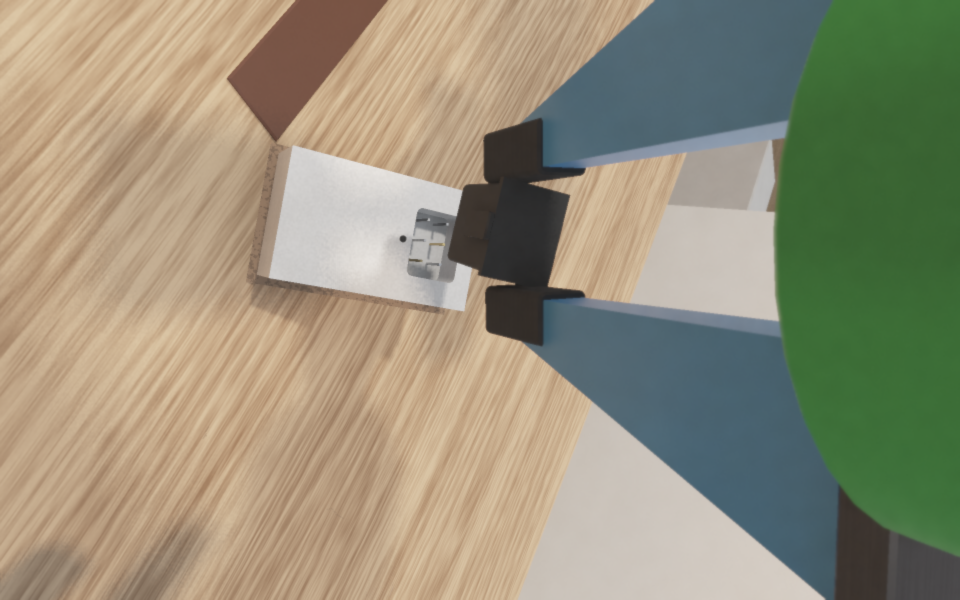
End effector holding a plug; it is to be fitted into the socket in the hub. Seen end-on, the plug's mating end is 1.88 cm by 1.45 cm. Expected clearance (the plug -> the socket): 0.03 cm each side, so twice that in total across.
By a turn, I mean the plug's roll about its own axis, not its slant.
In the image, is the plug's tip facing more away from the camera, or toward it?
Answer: away
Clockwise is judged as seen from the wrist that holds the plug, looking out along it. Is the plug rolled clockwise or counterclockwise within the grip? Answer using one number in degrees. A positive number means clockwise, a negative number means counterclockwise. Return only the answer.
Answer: 13.7
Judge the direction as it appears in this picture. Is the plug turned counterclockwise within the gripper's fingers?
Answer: no
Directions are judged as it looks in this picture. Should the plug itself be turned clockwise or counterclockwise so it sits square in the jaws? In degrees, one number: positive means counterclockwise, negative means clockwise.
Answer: 13.7
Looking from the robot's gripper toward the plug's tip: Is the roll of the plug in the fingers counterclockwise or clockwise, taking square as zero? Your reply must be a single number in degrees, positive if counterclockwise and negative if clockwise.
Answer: -13.7
